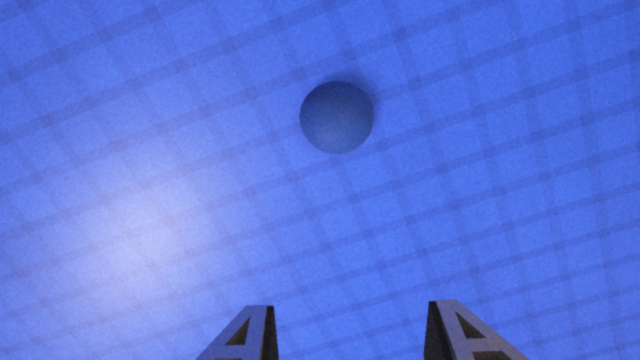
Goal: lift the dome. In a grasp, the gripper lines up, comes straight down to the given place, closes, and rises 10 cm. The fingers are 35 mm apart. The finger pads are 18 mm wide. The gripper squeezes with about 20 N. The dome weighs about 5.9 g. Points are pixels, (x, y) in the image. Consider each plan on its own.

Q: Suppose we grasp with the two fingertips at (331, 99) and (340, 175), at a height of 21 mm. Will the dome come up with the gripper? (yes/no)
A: no

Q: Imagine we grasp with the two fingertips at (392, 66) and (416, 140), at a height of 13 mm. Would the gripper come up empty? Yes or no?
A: Yes
